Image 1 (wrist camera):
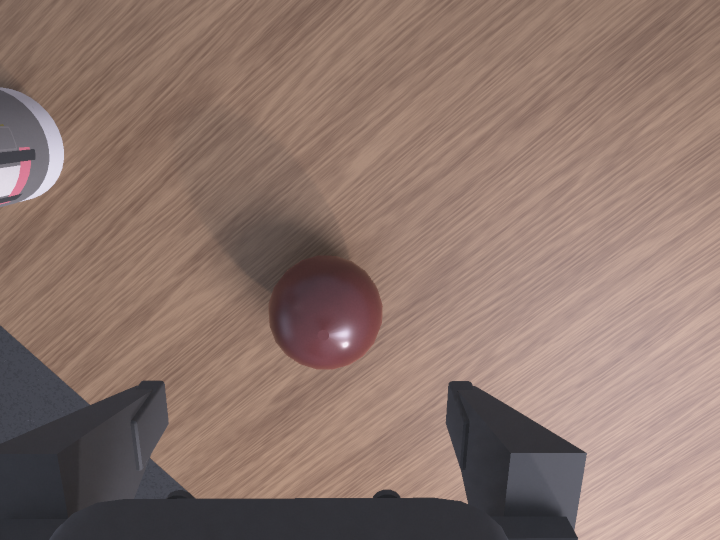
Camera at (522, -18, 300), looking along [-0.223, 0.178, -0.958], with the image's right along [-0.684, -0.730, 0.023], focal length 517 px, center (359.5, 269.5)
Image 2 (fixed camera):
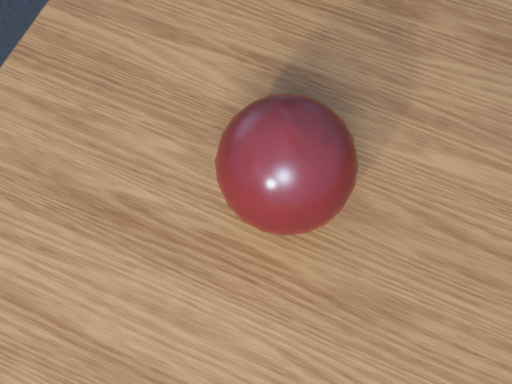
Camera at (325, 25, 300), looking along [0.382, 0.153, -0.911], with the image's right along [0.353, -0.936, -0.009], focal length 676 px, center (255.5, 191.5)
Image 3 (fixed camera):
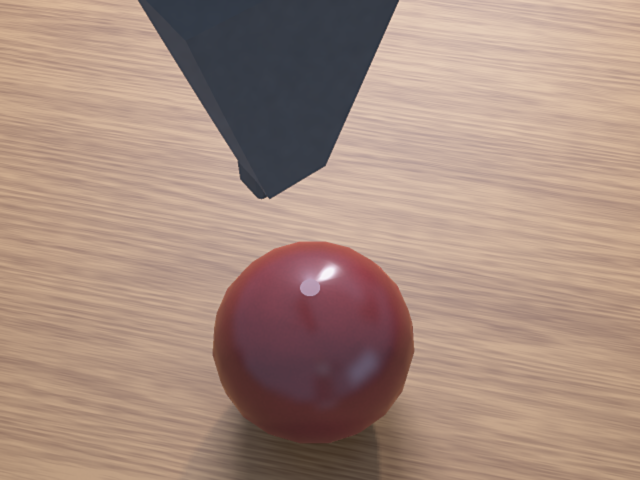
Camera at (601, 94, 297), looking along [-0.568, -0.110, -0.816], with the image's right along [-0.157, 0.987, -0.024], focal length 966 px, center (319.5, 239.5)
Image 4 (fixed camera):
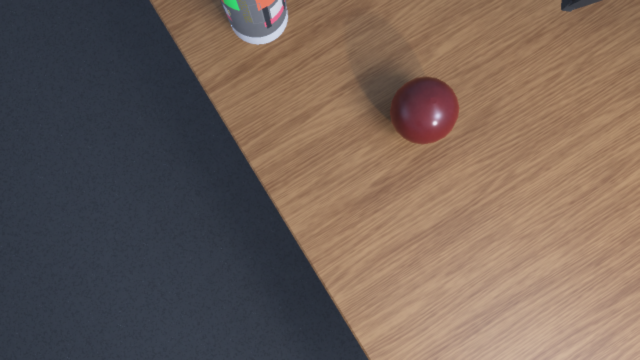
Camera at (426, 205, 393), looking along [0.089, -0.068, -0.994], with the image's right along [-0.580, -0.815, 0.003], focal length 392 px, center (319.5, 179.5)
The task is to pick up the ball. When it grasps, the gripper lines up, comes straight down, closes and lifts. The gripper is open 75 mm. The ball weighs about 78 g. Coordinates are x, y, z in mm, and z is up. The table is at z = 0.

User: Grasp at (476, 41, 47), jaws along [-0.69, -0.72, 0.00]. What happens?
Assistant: It slips out as the fingers close.
